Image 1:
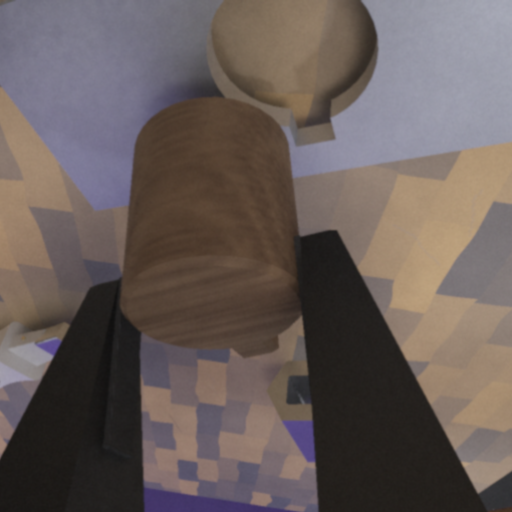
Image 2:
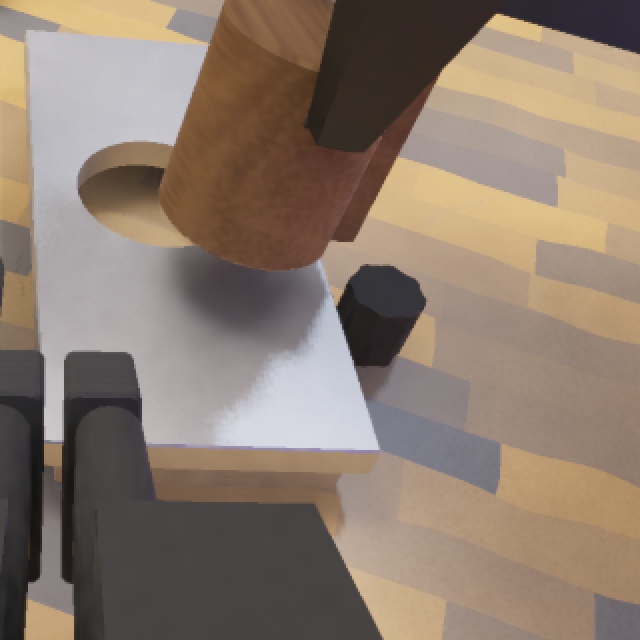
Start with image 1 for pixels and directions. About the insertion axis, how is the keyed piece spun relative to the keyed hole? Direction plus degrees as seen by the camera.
CCW 4°

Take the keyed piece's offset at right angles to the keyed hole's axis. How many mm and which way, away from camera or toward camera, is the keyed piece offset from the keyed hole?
19.9 mm away from the camera.

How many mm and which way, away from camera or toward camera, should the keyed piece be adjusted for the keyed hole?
19.9 mm toward the camera.

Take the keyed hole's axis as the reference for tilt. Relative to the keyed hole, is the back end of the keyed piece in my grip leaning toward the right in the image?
Yes

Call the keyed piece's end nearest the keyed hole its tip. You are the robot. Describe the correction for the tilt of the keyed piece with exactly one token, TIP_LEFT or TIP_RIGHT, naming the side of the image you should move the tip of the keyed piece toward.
TIP_RIGHT

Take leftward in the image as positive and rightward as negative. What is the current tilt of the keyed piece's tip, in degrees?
10°

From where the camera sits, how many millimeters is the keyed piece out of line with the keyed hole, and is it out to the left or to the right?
12.2 mm, to the left

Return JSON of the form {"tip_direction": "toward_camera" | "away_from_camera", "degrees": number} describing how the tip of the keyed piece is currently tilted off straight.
{"tip_direction": "toward_camera", "degrees": 3}

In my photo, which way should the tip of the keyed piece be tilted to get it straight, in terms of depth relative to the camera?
Away from the camera
